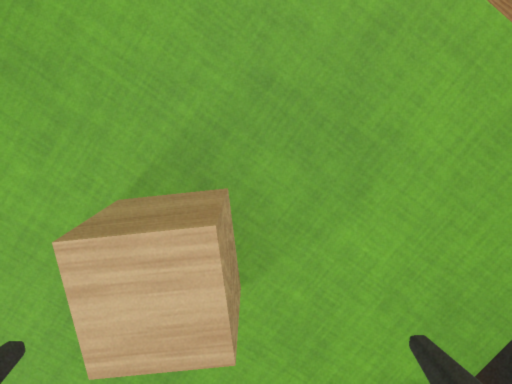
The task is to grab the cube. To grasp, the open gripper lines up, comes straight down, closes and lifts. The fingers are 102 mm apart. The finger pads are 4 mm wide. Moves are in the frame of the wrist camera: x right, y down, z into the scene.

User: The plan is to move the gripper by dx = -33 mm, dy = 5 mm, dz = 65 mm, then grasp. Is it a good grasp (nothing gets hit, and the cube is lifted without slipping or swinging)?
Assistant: Yes

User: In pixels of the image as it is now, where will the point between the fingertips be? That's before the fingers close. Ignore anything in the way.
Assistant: (162, 289)

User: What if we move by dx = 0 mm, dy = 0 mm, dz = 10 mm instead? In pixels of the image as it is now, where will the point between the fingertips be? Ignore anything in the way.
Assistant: (221, 328)

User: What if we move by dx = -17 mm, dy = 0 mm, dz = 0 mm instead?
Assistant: (152, 344)
